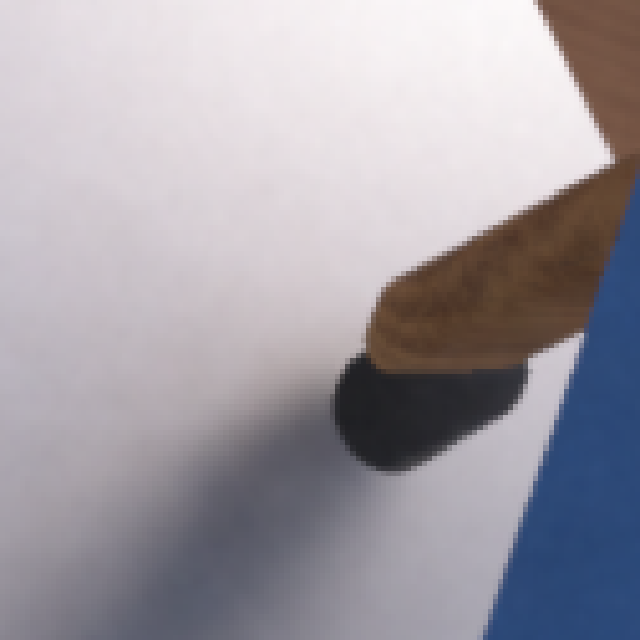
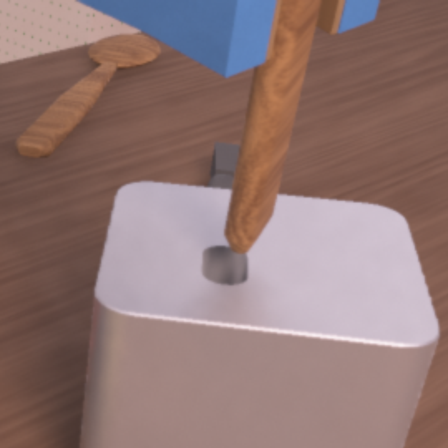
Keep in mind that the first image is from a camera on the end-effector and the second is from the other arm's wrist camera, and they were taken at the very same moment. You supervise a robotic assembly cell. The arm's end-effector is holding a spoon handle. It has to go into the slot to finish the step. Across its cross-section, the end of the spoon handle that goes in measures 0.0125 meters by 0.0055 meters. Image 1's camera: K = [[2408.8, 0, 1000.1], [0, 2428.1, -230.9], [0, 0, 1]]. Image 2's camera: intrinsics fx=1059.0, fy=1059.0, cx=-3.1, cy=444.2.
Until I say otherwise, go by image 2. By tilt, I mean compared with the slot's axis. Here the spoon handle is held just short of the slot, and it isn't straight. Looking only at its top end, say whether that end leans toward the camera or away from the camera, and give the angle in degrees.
Toward the camera, 13.5°
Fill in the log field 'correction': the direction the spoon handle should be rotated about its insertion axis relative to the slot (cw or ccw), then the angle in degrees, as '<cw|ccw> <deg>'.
ccw 22.1
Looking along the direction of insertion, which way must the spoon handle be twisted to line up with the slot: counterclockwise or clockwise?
counterclockwise
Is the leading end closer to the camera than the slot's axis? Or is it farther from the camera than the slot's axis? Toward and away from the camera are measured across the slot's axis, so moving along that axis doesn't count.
farther
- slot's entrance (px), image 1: (434, 383)
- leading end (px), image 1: (411, 345)
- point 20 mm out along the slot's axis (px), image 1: (609, 298)
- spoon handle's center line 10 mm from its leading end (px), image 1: (523, 288)
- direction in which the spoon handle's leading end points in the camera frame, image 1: [-0.78, 0.45, 0.43]
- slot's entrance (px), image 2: (225, 264)
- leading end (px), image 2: (245, 241)
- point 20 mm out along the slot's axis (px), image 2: (244, 154)
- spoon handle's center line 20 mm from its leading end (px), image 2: (265, 142)
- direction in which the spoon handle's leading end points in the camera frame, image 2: [0.02, 0.64, 0.77]
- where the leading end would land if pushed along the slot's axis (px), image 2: (241, 259)
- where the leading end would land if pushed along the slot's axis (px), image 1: (382, 360)
